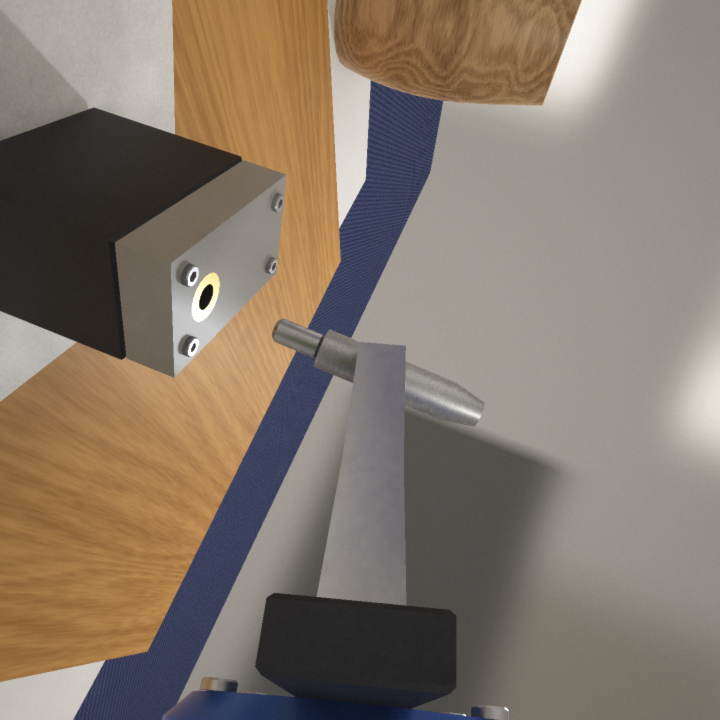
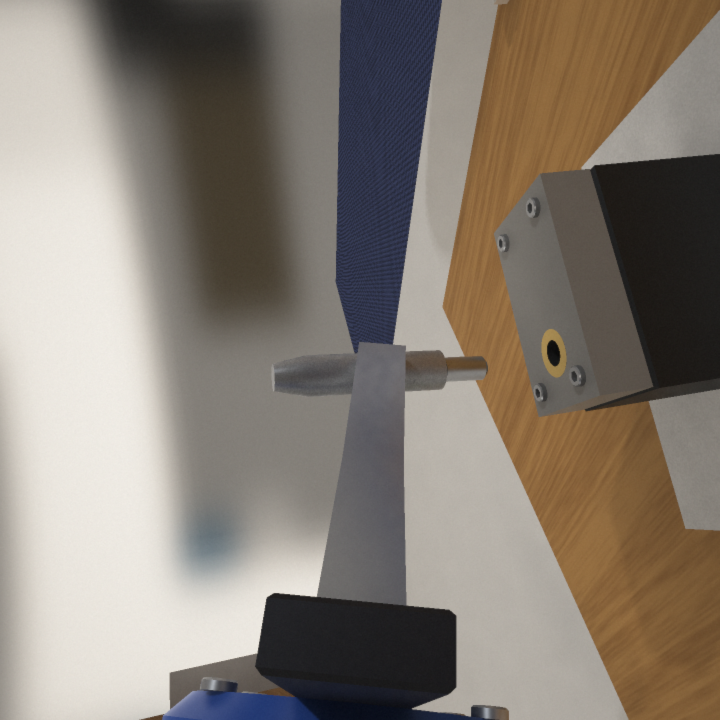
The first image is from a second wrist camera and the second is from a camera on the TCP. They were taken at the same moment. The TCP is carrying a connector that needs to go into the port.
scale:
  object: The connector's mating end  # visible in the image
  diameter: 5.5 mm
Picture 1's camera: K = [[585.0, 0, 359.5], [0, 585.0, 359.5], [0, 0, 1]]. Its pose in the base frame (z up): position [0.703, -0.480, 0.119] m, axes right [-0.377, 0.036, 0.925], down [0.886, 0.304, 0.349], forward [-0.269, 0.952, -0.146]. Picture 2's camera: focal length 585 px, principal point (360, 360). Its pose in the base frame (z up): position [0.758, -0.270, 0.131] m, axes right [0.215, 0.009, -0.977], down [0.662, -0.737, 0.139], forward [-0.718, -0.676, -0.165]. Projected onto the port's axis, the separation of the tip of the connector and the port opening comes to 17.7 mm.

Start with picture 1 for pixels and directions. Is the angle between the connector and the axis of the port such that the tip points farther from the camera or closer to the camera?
closer
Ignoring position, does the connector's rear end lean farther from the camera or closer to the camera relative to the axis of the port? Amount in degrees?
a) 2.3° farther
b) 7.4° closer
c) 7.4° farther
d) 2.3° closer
c
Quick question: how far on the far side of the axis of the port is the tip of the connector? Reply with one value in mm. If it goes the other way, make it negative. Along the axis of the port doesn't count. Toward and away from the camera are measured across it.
-1
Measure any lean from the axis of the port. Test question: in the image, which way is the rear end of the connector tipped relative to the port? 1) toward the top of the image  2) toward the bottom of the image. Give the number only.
2
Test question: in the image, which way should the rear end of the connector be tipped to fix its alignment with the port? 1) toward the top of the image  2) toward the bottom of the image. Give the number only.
1
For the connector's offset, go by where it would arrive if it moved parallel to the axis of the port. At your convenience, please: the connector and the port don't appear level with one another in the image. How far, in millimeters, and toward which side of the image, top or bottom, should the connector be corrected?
Toward the top, 1 mm
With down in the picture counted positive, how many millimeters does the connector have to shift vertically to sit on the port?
-1 mm
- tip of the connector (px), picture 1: (275, 328)
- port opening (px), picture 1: (206, 297)
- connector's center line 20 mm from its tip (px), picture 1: (359, 364)
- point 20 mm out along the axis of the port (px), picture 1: (287, 327)
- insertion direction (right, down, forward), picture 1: [-0.93, -0.35, 0.15]
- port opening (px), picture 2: (553, 353)
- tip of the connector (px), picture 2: (484, 367)
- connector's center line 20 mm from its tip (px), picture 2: (400, 371)
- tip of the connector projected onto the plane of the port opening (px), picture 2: (555, 357)
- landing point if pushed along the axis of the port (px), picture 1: (203, 301)
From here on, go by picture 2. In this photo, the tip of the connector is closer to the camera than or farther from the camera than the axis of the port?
closer
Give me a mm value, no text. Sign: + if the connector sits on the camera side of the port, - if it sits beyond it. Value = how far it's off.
1
